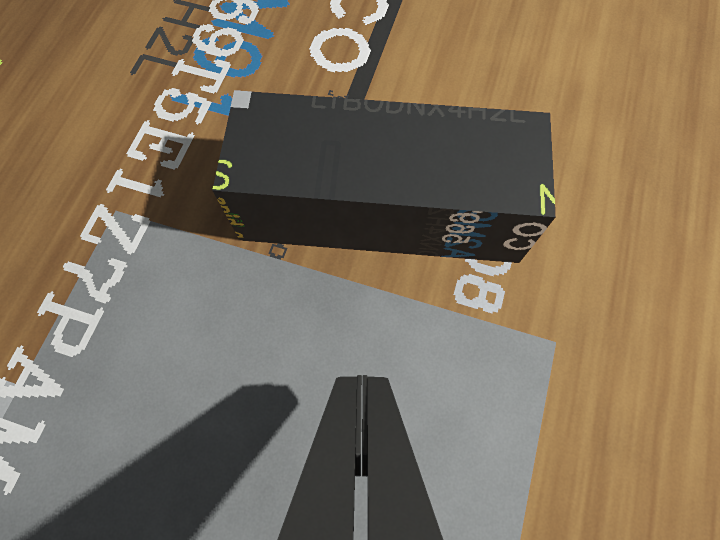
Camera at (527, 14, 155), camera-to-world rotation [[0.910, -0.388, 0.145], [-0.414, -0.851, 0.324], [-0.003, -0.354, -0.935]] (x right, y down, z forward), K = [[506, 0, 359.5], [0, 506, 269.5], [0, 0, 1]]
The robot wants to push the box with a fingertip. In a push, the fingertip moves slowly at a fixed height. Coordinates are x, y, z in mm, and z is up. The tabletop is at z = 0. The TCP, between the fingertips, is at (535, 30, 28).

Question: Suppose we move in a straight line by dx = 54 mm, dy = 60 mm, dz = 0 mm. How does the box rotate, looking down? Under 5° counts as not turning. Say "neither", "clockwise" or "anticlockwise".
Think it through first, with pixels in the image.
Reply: The push goes from (362, 384) to (443, 126).
In the image, it goes mostly up.
The center of mass is at (384, 181). Projected to the push's height, it's at (385, 161).
The push's line passes right of the center of mass.
Pushing up, right of the center of mass, turns it counterclockwise.
Answer: anticlockwise

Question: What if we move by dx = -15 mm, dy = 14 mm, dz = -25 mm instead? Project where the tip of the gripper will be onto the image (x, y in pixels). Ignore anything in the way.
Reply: (297, 374)

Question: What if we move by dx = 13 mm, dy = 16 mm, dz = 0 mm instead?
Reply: (382, 308)

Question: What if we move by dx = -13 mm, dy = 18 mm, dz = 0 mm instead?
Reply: (285, 340)
